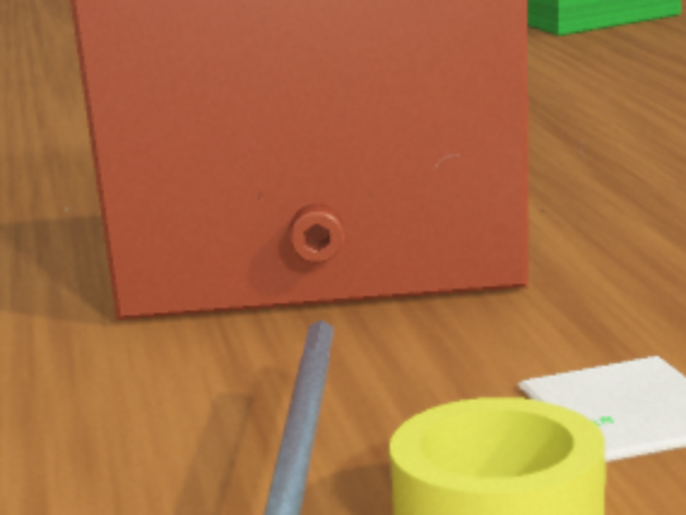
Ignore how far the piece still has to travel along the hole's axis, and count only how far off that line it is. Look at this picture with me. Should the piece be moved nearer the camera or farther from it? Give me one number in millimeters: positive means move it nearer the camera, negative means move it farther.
+2.5 mm
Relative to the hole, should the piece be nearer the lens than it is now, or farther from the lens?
Nearer
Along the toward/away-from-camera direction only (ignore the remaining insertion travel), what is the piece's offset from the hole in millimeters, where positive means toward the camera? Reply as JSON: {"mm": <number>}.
{"mm": -2.5}
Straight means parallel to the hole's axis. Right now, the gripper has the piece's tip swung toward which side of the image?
Right
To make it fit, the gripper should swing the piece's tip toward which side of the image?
Left
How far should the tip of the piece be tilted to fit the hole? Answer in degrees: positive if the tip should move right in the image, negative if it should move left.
-5°
